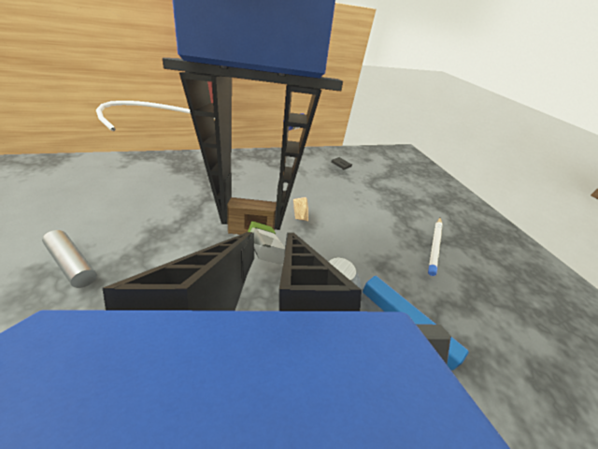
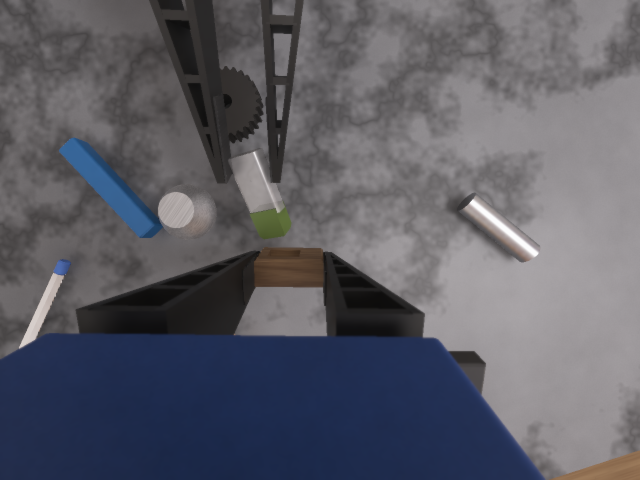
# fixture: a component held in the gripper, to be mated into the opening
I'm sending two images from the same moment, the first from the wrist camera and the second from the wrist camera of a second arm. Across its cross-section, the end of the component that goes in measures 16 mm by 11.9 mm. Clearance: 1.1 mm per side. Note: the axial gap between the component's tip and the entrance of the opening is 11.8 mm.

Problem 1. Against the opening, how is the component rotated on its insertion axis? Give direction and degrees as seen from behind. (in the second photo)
Clockwise 18°
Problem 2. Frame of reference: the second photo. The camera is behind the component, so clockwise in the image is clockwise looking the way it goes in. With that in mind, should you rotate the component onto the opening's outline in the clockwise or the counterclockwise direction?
Rotate it in the counterclockwise direction.
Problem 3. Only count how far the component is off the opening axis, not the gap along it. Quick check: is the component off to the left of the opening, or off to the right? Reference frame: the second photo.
It's off to the left.
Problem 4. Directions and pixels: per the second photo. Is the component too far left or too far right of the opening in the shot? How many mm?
Left, 3.9 mm
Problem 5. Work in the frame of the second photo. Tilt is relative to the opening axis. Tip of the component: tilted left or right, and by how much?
Right by 20°
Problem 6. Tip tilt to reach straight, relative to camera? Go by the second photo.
10° toward the camera.
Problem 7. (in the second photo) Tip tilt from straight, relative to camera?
10° away from the camera.
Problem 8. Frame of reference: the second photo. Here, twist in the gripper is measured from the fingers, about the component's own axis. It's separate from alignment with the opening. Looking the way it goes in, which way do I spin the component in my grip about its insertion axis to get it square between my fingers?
Counterclockwise
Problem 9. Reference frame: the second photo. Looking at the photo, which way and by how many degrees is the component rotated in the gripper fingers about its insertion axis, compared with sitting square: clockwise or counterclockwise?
clockwise, 22°
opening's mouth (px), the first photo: (255, 222)
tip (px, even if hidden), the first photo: (258, 230)
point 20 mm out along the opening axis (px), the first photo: (251, 235)
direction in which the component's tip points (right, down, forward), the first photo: [-0.33, -0.30, 0.90]
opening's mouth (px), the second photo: (284, 253)
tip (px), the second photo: (277, 233)
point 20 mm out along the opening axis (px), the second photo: (284, 219)
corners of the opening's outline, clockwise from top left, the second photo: (270, 249), (300, 250), (299, 256), (266, 256)
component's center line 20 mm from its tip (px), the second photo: (264, 202)
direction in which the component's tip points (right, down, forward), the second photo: [0.30, 0.86, 0.42]
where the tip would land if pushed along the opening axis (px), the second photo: (277, 253)
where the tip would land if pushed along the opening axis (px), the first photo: (260, 222)
